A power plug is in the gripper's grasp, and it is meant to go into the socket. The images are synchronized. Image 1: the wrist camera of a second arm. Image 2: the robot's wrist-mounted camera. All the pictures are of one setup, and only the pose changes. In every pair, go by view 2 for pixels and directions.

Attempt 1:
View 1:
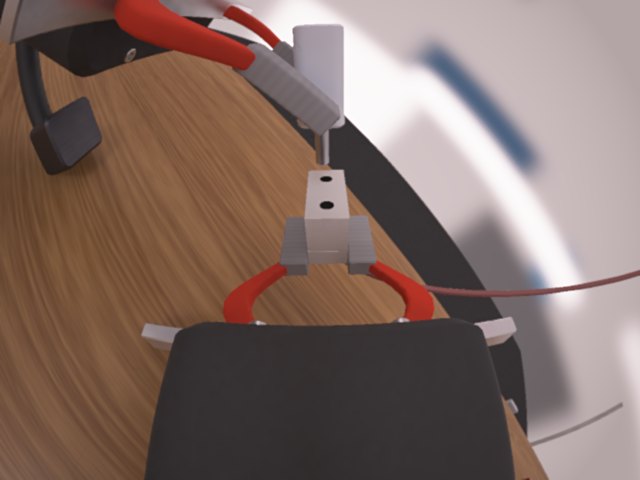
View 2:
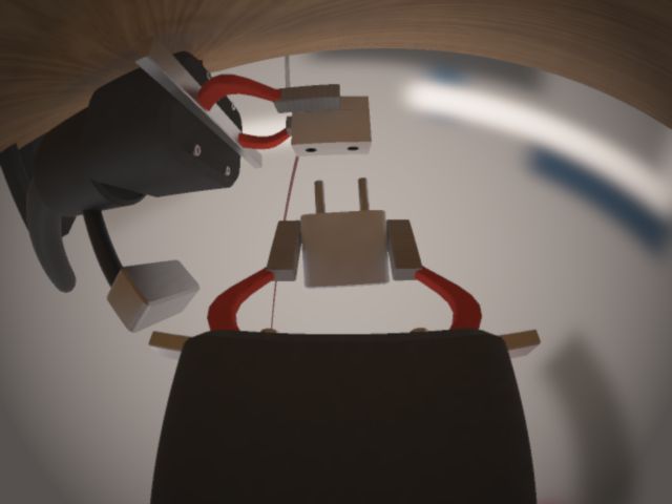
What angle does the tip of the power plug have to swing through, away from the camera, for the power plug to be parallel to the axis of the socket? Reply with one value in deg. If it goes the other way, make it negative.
0
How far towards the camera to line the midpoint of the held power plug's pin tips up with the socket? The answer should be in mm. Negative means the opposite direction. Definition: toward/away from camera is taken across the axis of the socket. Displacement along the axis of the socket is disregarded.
-1.3
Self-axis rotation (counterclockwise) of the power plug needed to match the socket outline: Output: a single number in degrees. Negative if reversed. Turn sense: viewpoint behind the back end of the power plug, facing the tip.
0
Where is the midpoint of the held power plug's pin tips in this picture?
(340, 179)

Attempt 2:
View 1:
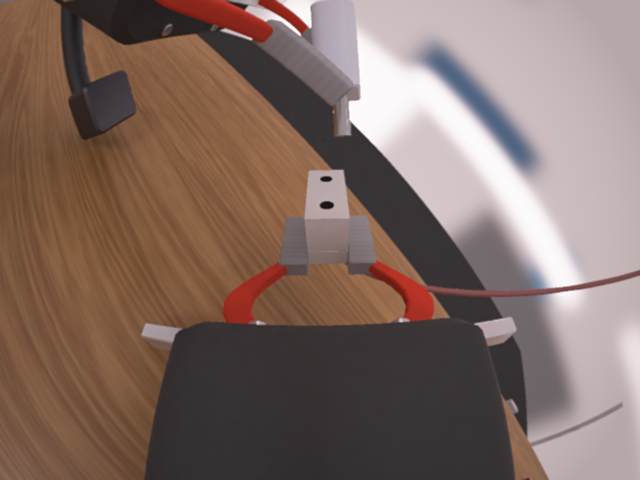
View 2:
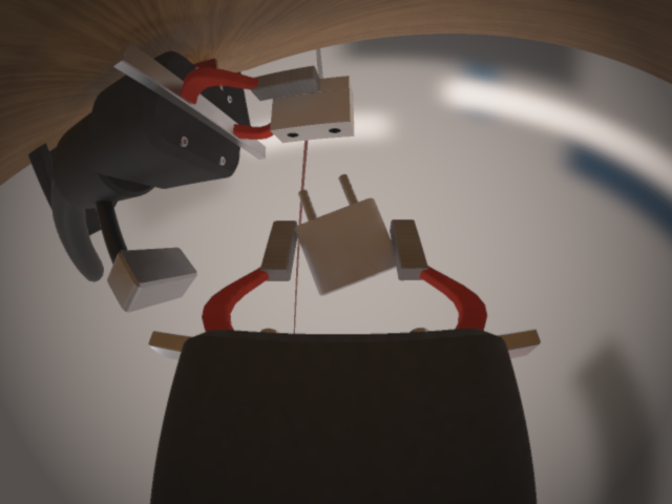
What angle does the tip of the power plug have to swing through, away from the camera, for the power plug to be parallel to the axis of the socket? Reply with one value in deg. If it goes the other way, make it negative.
-6
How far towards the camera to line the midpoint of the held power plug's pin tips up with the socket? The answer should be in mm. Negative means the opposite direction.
5.7
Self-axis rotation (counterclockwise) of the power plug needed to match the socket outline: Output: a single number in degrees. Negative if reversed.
8
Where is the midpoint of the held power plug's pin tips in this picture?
(322, 183)

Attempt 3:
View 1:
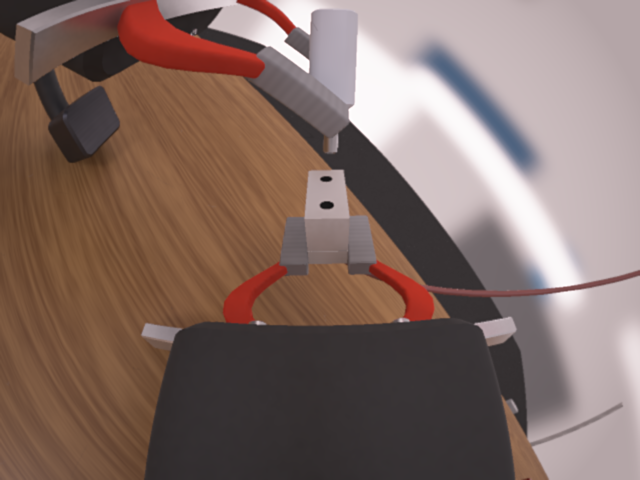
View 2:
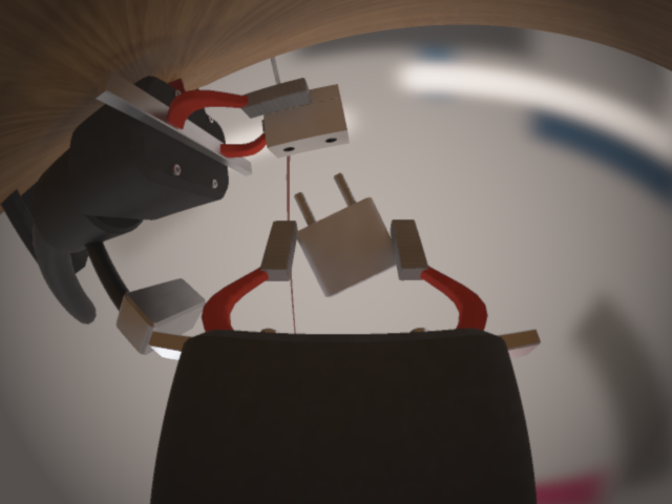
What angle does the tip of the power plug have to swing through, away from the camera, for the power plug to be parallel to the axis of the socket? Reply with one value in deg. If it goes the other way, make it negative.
1
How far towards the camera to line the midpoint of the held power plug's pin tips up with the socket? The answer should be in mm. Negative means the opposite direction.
2.0
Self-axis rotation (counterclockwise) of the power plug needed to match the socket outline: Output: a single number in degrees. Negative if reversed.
4
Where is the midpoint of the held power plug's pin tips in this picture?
(317, 184)

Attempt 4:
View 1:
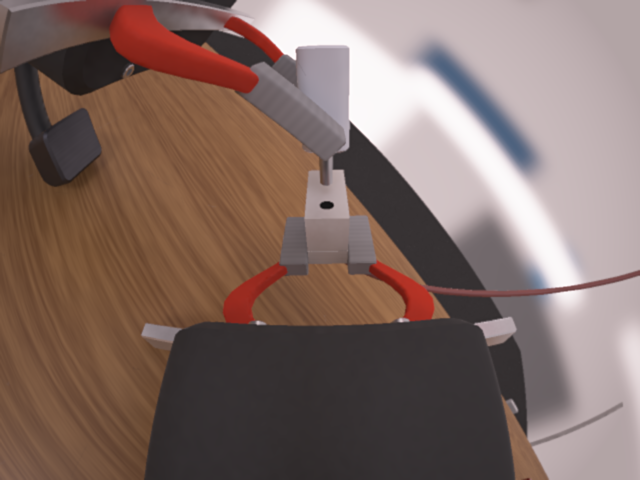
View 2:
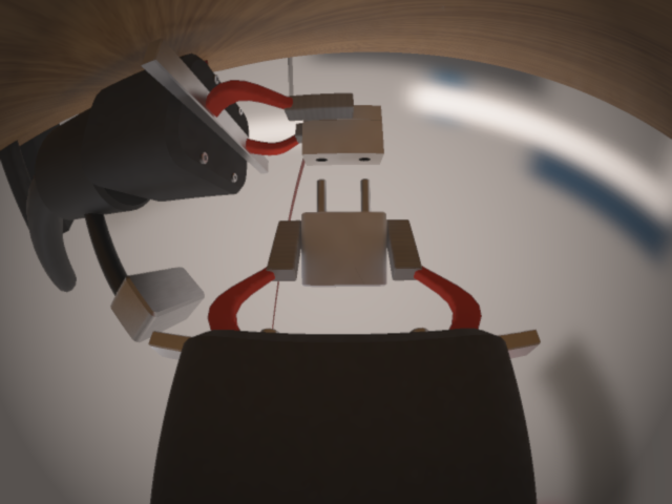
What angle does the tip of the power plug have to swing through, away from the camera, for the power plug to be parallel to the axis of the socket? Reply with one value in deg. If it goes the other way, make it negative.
0
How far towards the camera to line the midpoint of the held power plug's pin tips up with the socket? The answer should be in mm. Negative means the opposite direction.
0.0
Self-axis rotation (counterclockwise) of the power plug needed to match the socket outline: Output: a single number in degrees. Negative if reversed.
0
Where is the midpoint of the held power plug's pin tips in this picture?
(343, 179)

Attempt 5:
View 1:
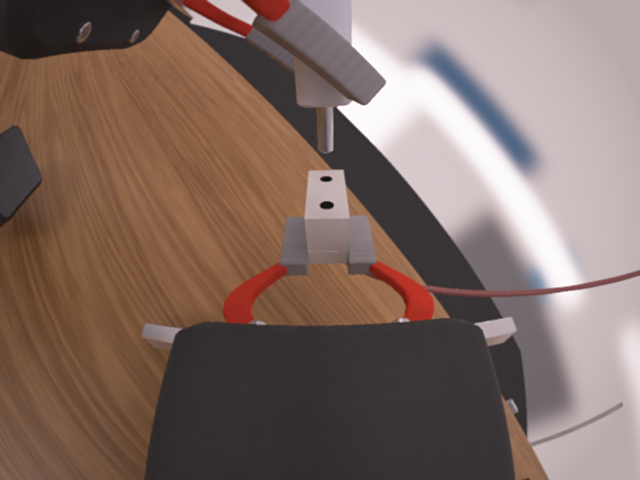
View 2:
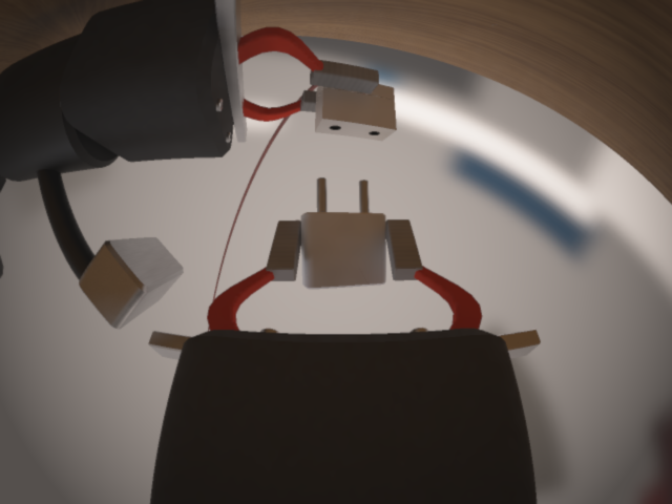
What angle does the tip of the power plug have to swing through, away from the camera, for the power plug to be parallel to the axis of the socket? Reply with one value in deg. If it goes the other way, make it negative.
1
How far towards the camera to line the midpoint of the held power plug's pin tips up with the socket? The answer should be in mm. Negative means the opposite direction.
-1.8
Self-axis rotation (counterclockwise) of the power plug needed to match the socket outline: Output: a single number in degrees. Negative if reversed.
0
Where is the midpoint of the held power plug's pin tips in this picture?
(343, 179)

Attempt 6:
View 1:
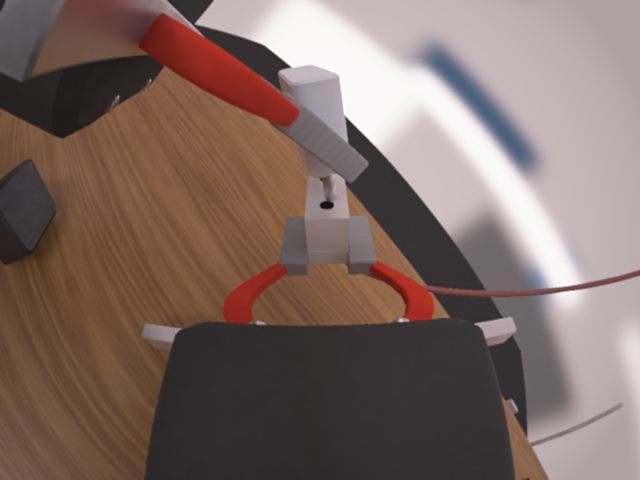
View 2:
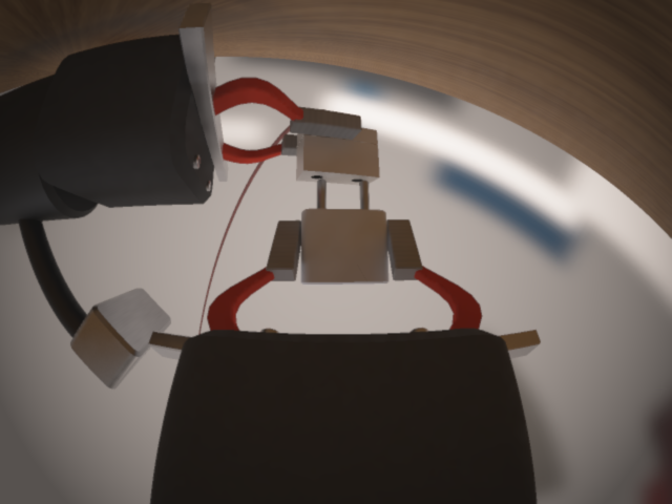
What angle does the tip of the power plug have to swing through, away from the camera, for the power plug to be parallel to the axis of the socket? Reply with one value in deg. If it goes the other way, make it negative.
-7
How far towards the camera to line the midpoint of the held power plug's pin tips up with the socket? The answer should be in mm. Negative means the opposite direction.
0.1
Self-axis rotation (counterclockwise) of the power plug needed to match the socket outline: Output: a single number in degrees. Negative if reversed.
-15
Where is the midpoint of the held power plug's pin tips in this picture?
(343, 180)
